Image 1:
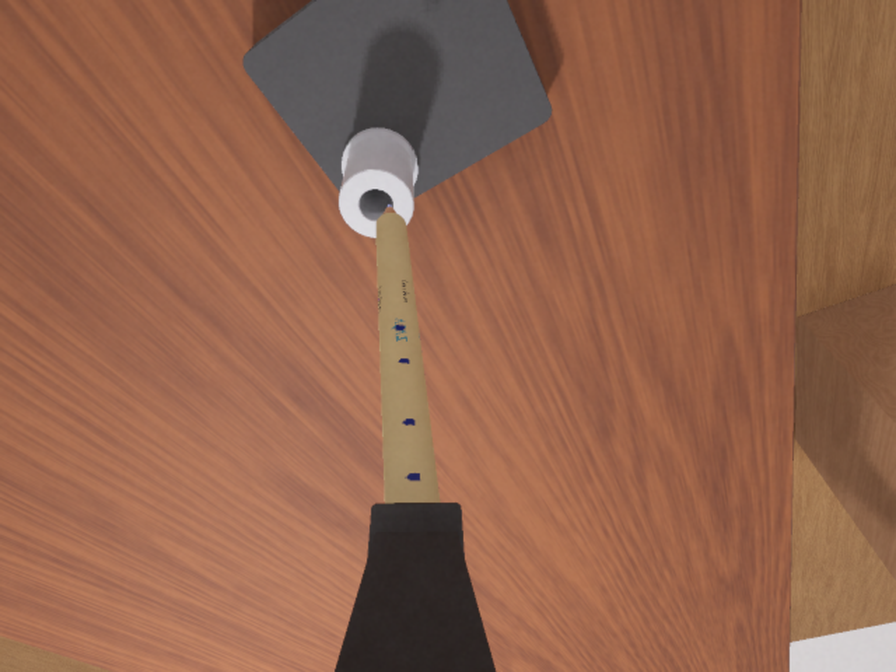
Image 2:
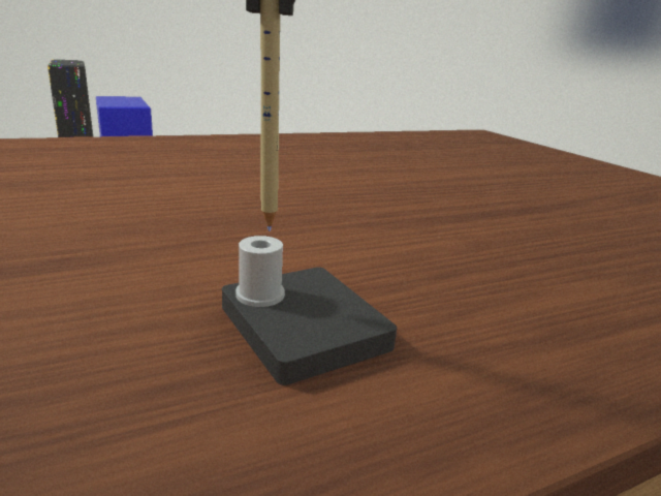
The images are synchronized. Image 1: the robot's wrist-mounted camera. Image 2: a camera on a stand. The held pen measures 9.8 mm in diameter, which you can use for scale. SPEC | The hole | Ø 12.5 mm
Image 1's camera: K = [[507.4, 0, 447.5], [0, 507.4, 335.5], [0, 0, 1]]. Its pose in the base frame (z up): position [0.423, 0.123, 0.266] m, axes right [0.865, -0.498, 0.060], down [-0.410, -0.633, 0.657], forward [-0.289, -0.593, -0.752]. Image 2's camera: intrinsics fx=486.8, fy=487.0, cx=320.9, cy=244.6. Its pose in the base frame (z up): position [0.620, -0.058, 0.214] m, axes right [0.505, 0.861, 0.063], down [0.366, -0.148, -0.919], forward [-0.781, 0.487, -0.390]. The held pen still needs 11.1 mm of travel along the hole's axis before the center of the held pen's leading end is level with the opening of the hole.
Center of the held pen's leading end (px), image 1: (389, 205)
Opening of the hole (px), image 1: (376, 205)
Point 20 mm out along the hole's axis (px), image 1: (373, 233)
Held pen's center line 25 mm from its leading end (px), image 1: (392, 244)
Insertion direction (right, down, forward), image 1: [-0.06, -0.66, 0.75]
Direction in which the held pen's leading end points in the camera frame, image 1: [-0.12, -0.66, 0.74]
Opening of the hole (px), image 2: (261, 244)
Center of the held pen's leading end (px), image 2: (269, 230)
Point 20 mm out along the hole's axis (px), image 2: (261, 213)
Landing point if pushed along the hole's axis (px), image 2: (268, 248)
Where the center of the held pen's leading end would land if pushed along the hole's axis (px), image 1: (390, 191)

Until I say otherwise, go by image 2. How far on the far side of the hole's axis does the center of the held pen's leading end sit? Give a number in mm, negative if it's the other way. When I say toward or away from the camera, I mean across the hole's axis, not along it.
-5.9

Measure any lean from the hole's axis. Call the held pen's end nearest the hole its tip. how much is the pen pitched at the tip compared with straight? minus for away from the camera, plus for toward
-3°

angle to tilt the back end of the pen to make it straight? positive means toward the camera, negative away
-3°

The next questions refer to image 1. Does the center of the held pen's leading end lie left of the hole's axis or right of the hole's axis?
Right

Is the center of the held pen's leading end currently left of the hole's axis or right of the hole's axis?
Right
